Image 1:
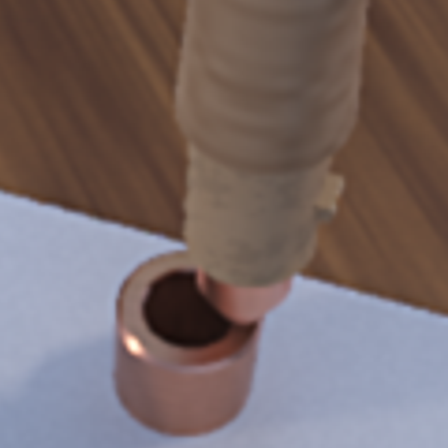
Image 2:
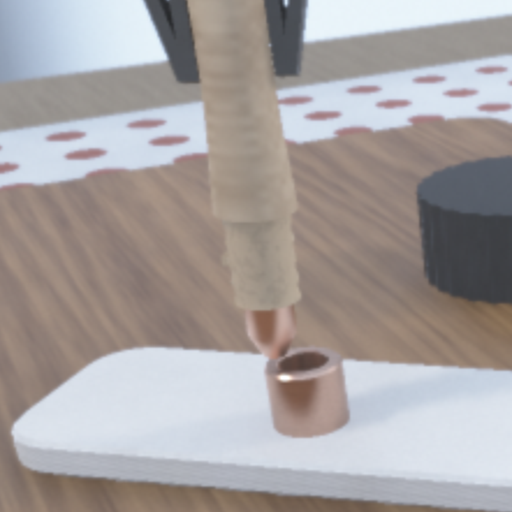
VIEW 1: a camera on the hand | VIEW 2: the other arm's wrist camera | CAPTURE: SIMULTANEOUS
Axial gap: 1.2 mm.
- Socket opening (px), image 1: (190, 307)
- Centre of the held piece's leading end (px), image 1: (242, 305)
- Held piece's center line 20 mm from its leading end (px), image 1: (262, 133)
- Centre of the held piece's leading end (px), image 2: (275, 354)
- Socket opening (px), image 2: (302, 361)
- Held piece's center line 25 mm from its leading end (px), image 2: (253, 195)
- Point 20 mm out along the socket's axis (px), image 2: (283, 236)
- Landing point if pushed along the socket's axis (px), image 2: (276, 361)
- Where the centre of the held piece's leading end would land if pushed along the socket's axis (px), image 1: (240, 314)
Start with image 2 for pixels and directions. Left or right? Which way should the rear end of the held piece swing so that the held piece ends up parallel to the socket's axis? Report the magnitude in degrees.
1.3° left
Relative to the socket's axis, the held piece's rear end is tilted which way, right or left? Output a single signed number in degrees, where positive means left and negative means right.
-1.3
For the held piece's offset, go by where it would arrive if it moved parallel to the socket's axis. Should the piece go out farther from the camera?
No
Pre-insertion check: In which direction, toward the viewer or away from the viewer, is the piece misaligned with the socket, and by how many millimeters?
Away from the viewer, 1.2 mm
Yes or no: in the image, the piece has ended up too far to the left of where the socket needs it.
Yes
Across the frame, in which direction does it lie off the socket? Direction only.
left
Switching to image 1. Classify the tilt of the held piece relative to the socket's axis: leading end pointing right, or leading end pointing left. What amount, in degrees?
1.3° right
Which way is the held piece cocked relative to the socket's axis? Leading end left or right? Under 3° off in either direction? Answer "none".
none
